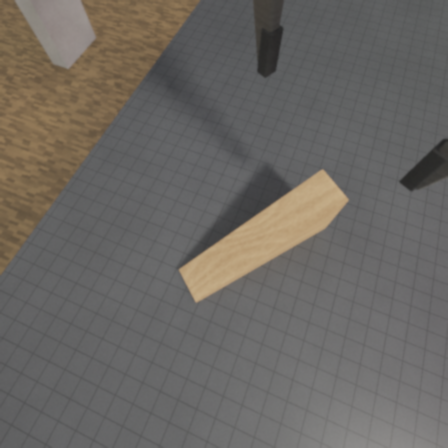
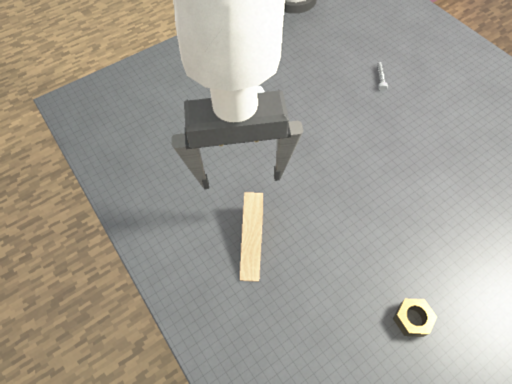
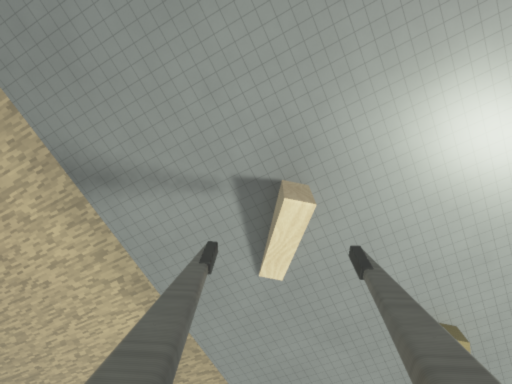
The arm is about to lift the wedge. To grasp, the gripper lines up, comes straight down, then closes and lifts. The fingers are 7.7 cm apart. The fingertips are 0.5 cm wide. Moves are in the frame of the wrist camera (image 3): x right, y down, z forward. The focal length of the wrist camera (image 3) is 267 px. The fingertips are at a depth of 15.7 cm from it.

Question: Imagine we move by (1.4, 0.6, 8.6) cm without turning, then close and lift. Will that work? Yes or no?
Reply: Yes

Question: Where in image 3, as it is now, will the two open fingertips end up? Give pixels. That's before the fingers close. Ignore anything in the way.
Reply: (247, 233) and (331, 236)

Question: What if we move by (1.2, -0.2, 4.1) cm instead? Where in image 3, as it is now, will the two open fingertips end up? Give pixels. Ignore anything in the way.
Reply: (241, 233) and (345, 236)

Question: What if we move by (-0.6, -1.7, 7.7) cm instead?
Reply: (223, 209) and (311, 211)

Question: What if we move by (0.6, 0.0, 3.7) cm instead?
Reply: (233, 236) and (339, 239)

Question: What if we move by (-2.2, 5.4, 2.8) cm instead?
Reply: (191, 314) and (302, 319)

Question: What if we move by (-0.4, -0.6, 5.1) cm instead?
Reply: (222, 225) and (320, 228)

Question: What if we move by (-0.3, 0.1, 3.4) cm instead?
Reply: (220, 238) and (328, 241)

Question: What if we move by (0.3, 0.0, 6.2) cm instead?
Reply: (232, 231) and (325, 234)

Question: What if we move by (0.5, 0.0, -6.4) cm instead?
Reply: (206, 283) and (427, 291)
